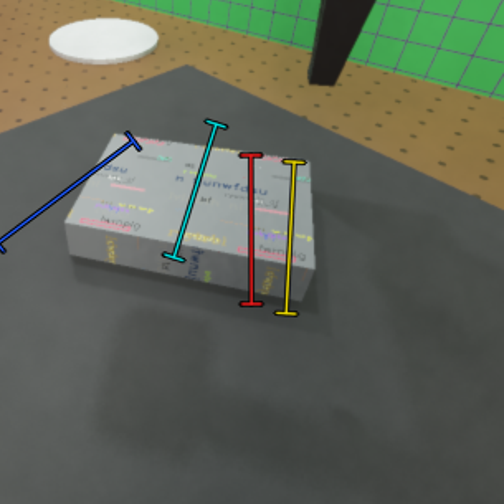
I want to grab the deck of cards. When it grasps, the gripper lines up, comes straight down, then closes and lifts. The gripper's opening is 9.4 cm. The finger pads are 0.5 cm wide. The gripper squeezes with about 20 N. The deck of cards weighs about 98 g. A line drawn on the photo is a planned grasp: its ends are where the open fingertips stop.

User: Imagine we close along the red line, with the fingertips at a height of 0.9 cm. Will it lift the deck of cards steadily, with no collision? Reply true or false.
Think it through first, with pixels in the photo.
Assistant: Open fingertips: [251, 304] and [250, 155]
Way in: clear.
The fingers overlap it by 1.0 cm from their tips.
Width at the pads: 6.7 cm
Once gripped, the pads press on it head-on.
Weight: about 98 g
Center of mass: [194, 205], 2.5 cm horizontally from the middle of where it's gripped
The pads can hold that.
Answer: true
